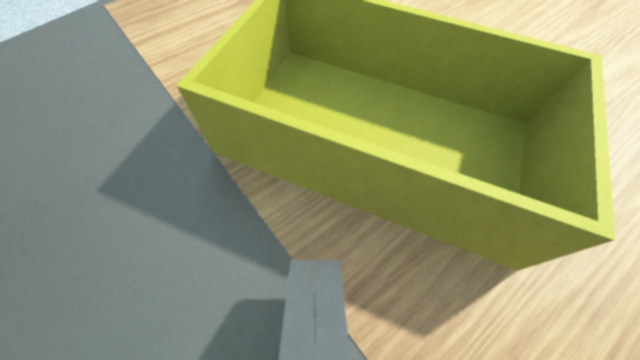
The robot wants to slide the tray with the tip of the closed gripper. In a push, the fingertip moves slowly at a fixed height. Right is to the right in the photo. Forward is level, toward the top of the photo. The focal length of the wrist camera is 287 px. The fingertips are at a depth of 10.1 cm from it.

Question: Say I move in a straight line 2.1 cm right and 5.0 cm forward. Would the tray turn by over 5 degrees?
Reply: No

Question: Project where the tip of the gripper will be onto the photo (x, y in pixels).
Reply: (363, 157)
